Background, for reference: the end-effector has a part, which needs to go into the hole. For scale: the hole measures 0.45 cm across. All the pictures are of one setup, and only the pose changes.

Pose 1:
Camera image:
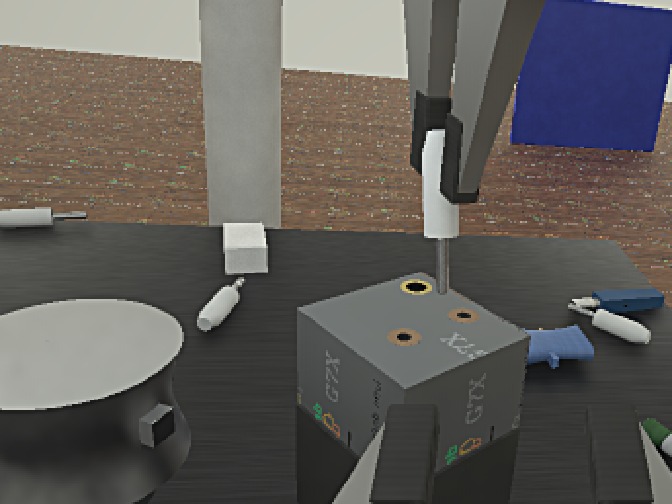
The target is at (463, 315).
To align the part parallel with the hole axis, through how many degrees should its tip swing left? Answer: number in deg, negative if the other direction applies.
6

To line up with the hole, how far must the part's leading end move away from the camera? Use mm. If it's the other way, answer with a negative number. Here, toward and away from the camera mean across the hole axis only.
1.4

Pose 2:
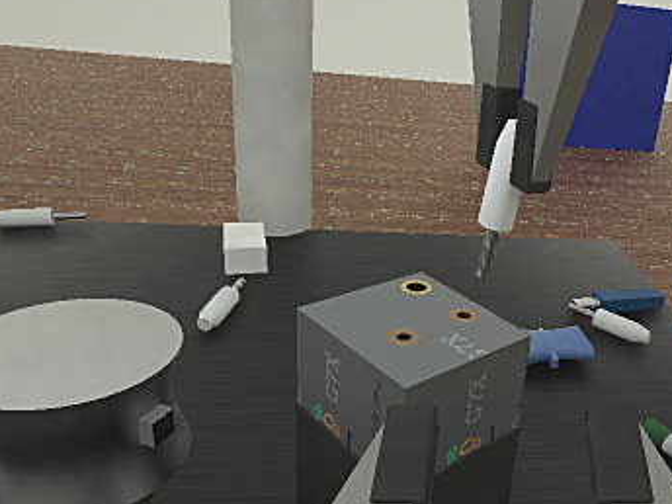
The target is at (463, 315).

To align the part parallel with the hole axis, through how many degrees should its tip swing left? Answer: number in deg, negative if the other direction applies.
-7

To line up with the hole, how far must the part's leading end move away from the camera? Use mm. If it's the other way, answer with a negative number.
1.0

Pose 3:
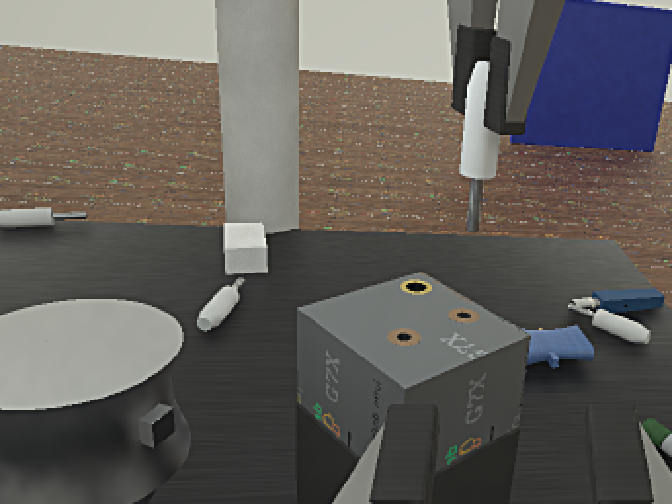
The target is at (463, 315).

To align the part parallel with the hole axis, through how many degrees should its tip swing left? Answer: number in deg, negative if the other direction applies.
0

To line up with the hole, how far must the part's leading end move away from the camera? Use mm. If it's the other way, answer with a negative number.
0.0

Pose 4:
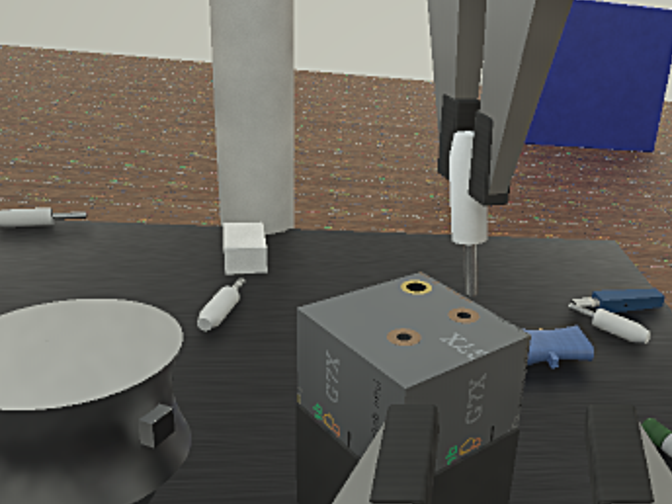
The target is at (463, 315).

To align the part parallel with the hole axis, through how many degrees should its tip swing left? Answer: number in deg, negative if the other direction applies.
7

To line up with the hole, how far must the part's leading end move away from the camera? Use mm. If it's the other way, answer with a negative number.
4.3

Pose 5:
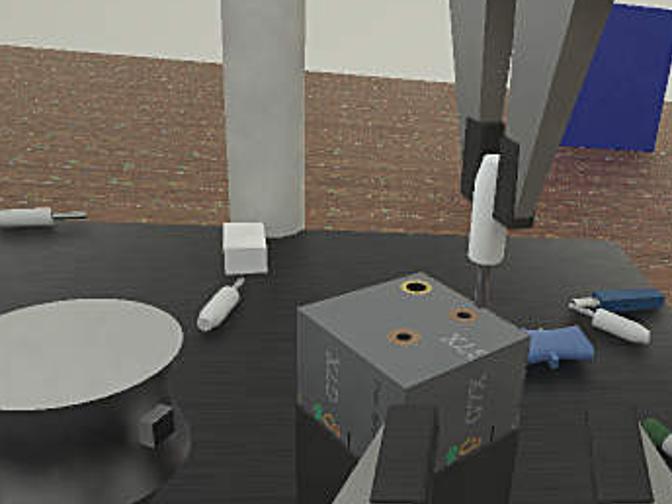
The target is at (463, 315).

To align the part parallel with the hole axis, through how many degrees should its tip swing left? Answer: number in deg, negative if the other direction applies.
0

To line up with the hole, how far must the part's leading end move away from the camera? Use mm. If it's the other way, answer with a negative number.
1.7

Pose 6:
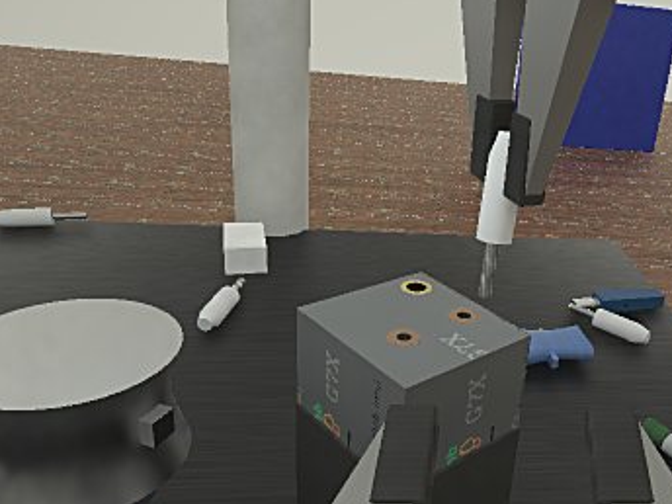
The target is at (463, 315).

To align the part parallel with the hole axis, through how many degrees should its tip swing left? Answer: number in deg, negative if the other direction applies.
-3

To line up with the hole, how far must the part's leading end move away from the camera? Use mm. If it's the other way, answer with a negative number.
8.4
